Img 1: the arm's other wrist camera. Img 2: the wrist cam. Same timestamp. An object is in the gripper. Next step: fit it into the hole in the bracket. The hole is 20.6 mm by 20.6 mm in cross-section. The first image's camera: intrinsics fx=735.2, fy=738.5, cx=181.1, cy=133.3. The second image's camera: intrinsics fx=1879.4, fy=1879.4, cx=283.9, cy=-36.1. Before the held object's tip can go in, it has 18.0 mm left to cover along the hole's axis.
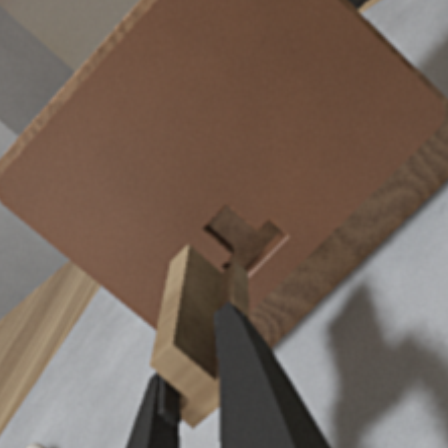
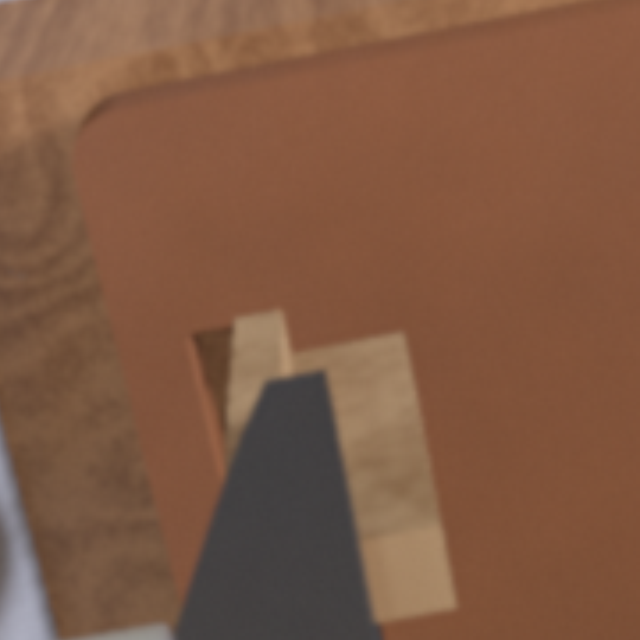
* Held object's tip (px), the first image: (203, 273)
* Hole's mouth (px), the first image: (240, 238)
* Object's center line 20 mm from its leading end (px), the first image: (199, 310)
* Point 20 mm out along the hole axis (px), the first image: (246, 265)
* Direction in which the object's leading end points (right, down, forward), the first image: [0.08, -0.30, 0.95]
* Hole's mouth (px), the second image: (291, 398)
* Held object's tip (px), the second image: (330, 379)
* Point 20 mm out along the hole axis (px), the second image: (290, 481)
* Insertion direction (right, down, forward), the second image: [0.01, -0.24, 0.97]
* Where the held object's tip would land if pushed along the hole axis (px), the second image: (327, 312)
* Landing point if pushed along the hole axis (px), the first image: (201, 248)
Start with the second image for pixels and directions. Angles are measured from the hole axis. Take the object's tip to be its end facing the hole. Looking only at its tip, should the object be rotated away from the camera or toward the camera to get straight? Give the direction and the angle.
Toward the camera, 6°
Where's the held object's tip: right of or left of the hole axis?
Right
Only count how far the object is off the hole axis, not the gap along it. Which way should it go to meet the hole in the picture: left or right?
Left
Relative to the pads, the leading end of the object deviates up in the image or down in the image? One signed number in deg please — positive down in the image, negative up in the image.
6
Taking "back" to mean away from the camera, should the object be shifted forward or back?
back
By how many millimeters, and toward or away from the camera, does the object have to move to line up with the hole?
11.4 mm away from the camera.
